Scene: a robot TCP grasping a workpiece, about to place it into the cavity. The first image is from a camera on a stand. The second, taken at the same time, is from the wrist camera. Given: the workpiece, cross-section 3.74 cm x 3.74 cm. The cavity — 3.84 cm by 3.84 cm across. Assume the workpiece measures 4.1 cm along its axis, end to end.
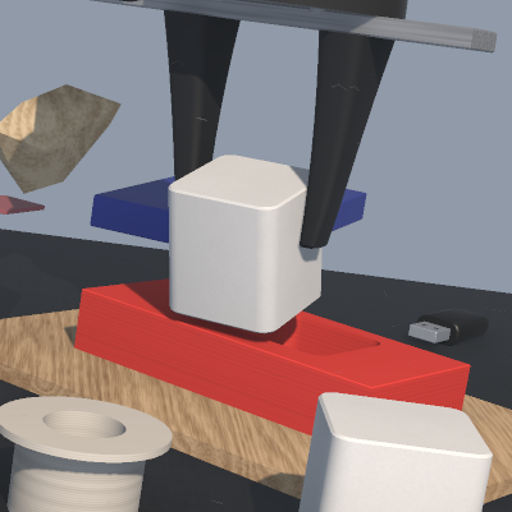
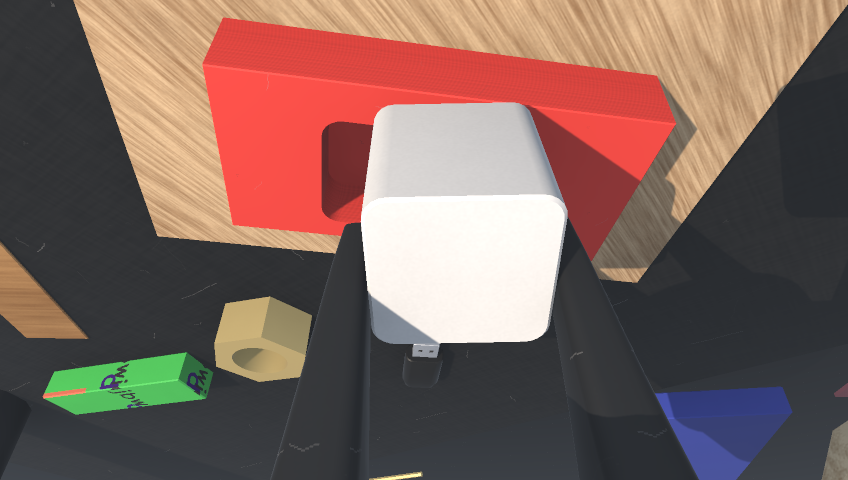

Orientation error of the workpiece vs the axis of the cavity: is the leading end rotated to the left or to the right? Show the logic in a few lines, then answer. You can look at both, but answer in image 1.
Leading end at (246, 302)
30 mm back along its center line: (246, 212)
If it were straight, that would be at (261, 208)
The difference has a component of 12.9 px to the left
At about 3.25 px/mm, that's 12.9 / 3.25 = 4.0 mm
Its tail end leans asin(4.0 / 30) = 8° that way, so its leading end points to the right
=> Right

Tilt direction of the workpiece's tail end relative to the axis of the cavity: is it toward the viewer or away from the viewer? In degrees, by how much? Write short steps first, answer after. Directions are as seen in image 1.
If it were straight, the workpiece would be seen about 77° from end-on
It's seen about 66° from end-on
Its tail end leans 77 - 66 = 11° toward the viewer, so its leading end points away from the viewer
=> Toward, 11°

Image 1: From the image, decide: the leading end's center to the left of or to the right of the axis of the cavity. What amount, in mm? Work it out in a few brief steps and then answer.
Leading end at (246, 302), cavity at (303, 333)
Gap along the axis ≈ 7.9 mm
Pushed straight in, it lands at (242, 326)
Its miss has a component of 62.1 px to the left
Scale that way ≈ 3.17 px/mm
Offset = 62.1 / 3.17 = 19.6 mm
=> Left, 19.6 mm

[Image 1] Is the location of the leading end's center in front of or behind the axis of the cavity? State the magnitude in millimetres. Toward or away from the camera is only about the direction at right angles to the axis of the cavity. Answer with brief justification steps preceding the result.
Image 1: leading end at (246, 302), cavity at (303, 333)
Image 2: leading end at (452, 172), cavity at (391, 181)
Let g be the gap along the axis, d the offset away from image 1's camera, and s the offset to the right in image 1
s ≈ -19.6 mm
In image 1 it looks 6.8 mm out along the axis: 0.97 g + 0.23 d = 6.8
In image 2 it looks 14.9 mm across the axis (right is positive): 0.53 d - 0.85 s = 14.9
Solving: g = 7.8 mm, d = -3.3 mm
=> In front, 3.3 mm

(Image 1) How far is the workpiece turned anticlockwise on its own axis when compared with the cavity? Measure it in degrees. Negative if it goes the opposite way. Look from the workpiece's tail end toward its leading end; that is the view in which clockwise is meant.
9

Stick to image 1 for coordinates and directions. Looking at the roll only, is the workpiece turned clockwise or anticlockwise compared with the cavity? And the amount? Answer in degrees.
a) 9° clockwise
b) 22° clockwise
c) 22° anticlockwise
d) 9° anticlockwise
d
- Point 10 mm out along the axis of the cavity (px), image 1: (309, 303)
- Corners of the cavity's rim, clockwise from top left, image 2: (321, 118), (474, 137), (448, 232), (321, 219)
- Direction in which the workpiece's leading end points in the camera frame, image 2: [-0.01, -0.60, 0.80]
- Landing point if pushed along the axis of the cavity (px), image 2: (451, 151)
